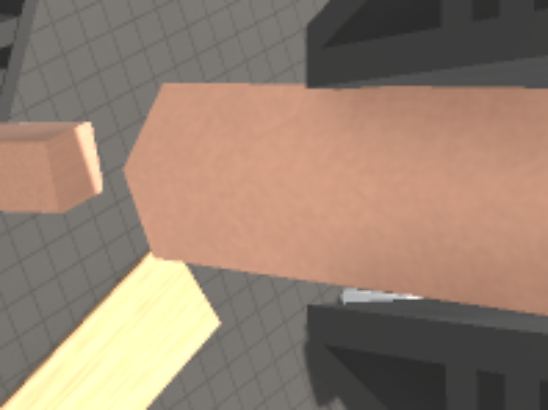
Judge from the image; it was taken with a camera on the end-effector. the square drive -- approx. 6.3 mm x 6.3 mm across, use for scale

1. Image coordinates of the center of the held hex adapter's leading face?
(189, 171)
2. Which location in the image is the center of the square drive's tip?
(75, 166)
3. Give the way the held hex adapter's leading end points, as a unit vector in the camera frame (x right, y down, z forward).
[-0.72, -0.05, 0.69]
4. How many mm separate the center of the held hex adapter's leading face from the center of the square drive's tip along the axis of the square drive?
11.6 mm
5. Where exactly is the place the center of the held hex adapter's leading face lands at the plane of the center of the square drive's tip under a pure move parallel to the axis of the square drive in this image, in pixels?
(75, 169)
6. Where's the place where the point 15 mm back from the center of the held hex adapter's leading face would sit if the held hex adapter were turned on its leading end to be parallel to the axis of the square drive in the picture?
(362, 173)
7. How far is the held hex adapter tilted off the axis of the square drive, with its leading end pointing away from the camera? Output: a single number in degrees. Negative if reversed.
+8
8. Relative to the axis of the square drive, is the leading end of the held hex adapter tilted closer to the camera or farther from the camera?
farther
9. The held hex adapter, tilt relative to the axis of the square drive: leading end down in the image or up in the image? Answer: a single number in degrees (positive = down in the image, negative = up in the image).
-3
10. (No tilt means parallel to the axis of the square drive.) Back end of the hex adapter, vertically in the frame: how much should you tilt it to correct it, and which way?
3°, up
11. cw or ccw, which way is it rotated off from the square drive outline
cw
